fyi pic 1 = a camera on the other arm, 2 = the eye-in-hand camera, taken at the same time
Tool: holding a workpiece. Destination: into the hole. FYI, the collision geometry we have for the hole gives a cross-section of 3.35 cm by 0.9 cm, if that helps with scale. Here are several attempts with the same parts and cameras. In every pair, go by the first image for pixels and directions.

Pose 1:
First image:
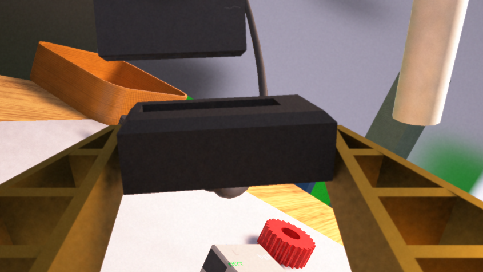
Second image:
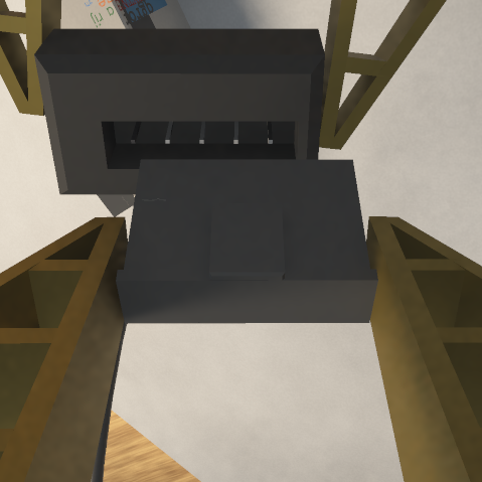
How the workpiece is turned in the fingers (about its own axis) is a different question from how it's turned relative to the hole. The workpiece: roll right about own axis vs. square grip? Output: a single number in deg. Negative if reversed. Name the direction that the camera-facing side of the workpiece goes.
0
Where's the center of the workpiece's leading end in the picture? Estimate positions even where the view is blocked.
[174, 56]
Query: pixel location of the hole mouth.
[210, 104]

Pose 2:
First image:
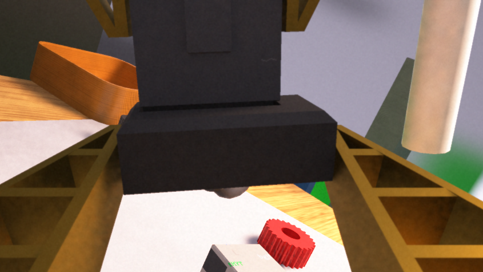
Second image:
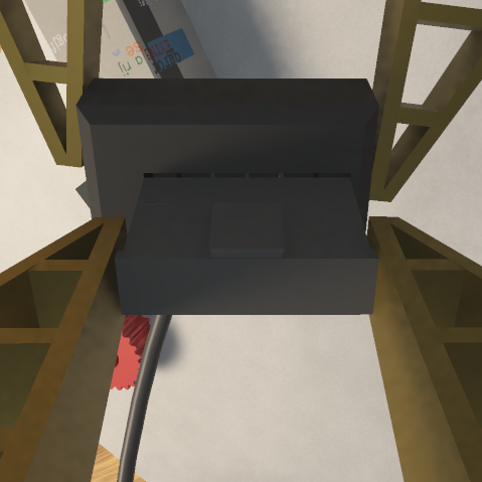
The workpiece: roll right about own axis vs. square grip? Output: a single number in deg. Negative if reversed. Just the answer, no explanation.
0
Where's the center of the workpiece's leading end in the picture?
[209, 101]
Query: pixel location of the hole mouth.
[210, 104]
